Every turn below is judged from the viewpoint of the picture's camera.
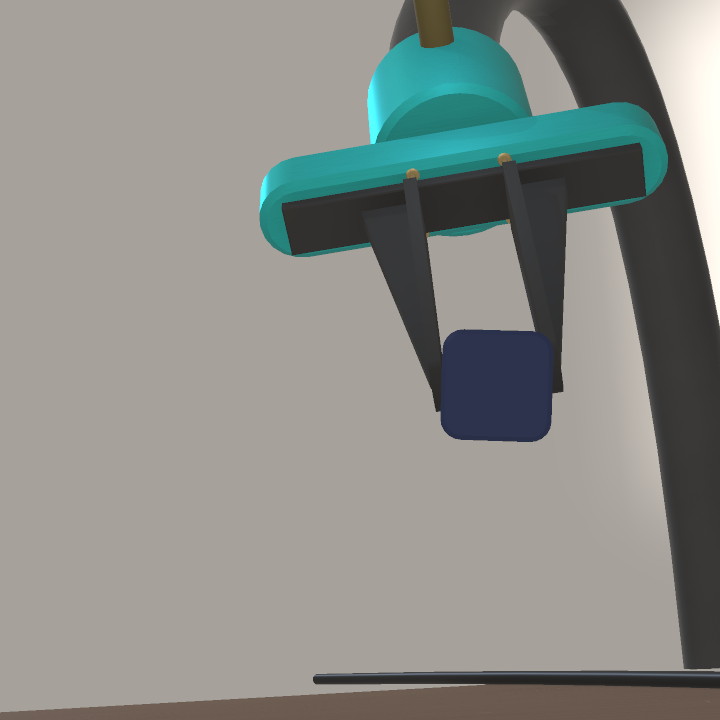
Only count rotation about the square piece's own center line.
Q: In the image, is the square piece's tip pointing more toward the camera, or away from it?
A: Toward
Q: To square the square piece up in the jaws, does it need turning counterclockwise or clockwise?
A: Counterclockwise
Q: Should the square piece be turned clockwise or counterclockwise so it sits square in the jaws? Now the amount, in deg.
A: Counterclockwise, 11 degrees
